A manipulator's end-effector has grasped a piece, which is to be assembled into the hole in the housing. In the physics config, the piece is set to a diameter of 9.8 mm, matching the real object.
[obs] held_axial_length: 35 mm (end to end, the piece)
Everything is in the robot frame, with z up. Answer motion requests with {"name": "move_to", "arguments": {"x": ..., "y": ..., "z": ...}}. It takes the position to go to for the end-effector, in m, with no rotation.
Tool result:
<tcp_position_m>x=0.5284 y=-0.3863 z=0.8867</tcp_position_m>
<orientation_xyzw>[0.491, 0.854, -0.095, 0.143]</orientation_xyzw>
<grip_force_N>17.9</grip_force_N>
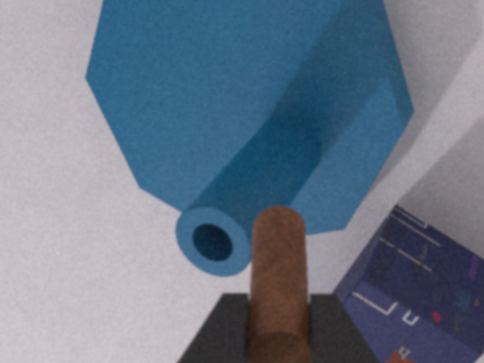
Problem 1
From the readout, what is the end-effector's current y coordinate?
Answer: -0.3863
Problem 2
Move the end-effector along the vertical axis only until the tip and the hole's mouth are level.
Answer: {"name": "move_to", "arguments": {"x": 0.5284, "y": -0.3863, "z": 0.8680}}
